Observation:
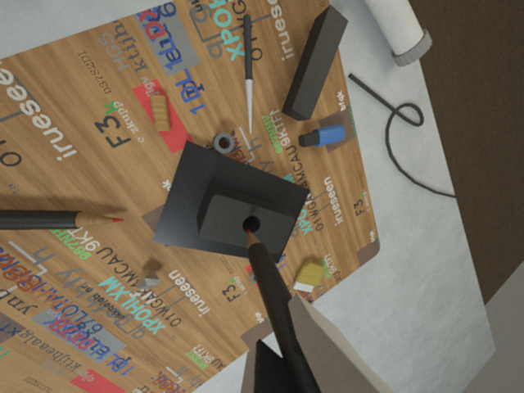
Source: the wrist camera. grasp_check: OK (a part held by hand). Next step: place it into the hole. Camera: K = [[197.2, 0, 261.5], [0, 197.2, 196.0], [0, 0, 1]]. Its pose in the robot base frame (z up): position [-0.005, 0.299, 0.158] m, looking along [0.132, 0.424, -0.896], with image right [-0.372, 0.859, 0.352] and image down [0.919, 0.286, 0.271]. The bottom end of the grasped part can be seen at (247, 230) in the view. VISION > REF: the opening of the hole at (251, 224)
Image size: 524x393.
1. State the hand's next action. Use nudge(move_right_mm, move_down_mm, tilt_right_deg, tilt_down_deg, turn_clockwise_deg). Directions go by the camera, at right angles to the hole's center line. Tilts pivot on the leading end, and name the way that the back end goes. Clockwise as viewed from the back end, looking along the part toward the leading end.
nudge(5.7, -0.9, 4, -4, 0)
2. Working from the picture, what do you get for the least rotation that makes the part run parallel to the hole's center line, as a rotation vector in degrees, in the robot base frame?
[-2, -6, 0]
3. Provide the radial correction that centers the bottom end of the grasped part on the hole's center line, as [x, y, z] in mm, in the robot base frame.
[-3.0, 4.9, 0.0]
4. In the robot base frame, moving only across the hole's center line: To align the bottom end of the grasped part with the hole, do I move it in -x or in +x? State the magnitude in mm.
3.0 mm -x
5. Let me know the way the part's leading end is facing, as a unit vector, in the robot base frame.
[-0.10, 0.04, -0.99]
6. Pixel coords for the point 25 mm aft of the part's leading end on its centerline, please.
(255, 247)
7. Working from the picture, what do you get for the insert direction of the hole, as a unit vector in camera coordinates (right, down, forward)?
[-0.35, -0.27, 0.90]
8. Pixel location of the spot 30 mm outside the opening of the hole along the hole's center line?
(264, 241)
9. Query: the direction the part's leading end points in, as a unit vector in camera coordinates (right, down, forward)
[-0.28, -0.35, 0.90]
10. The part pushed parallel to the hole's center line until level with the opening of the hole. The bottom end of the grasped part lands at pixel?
(245, 226)
